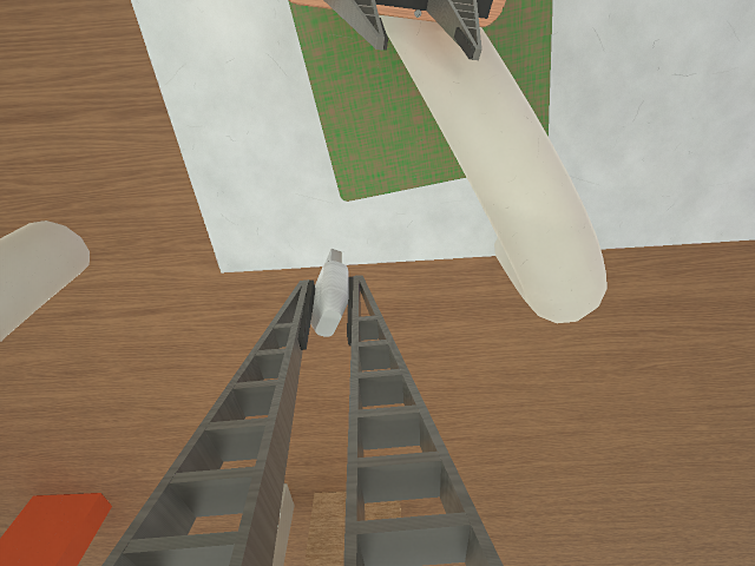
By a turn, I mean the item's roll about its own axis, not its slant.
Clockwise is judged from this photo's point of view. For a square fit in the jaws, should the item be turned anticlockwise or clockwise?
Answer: anticlockwise
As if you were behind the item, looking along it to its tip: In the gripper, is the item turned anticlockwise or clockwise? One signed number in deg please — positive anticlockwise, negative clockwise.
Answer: -28.0
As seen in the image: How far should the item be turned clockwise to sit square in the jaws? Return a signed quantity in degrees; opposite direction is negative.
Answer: -28.0
